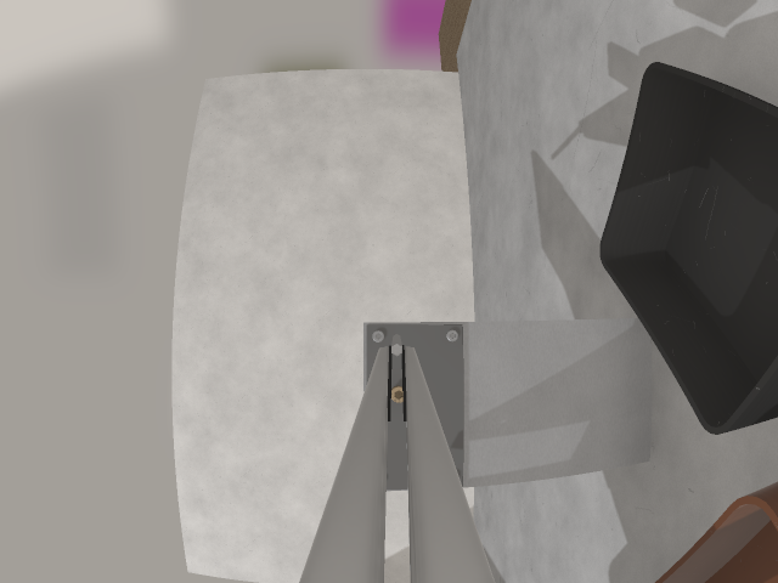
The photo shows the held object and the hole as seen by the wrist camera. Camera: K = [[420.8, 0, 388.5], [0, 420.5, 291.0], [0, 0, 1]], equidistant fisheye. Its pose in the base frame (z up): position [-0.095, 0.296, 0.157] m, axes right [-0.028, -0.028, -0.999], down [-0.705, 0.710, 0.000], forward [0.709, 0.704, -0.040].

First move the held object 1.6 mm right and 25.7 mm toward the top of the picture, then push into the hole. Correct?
No. That move goes the wrong way. Swing the held object's back end 3 deg right and 6 deg toward the top of the picture, pivoting on its tip. Move the held object 1.6 mm right and 25.7 mm toward the bottom of the picture. Then push it straight in.
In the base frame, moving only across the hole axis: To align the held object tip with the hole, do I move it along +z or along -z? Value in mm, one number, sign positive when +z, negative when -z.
-1.5
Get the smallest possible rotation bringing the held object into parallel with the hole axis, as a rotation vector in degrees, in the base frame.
[3, -2, 5]
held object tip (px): (396, 337)
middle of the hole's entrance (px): (398, 394)
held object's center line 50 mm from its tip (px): (396, 346)
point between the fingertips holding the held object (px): (396, 354)
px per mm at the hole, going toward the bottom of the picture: 2.2
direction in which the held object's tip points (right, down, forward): [0.02, 0.06, 1.00]
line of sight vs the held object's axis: 3 deg
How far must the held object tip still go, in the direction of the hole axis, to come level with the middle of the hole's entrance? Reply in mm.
Can't tell exactly from nearly end-on: roughly 5 to 26 mm. A side view would settle it.
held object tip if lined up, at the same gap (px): (400, 397)
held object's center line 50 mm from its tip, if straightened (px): (405, 330)
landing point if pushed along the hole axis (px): (395, 339)
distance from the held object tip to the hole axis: 25.7 mm
